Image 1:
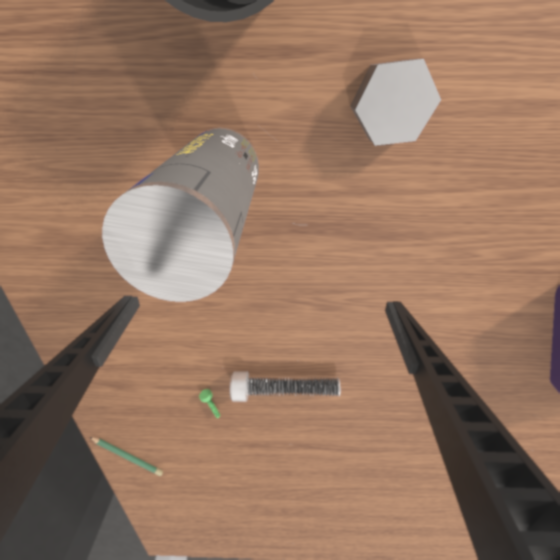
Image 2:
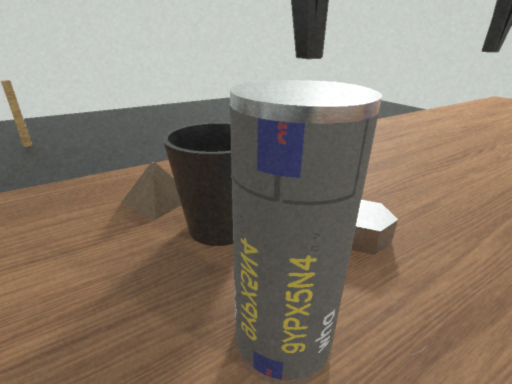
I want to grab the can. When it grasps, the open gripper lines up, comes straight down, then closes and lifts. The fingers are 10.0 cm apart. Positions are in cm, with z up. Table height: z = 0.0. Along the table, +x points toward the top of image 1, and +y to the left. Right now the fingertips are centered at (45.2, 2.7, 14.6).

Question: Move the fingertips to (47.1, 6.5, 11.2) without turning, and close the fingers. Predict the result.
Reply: It's held firmly, and lifts cleanly.

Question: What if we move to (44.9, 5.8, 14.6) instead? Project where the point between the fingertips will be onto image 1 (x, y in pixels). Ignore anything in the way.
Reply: (186, 307)

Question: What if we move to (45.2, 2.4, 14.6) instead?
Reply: (269, 303)

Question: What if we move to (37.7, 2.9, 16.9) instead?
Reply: (258, 460)

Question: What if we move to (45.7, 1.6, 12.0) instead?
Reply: (289, 260)

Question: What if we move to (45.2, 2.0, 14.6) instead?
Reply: (278, 303)

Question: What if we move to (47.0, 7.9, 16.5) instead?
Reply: (100, 288)

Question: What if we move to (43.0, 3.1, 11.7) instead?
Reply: (258, 303)

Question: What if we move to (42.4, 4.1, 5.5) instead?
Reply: (251, 254)
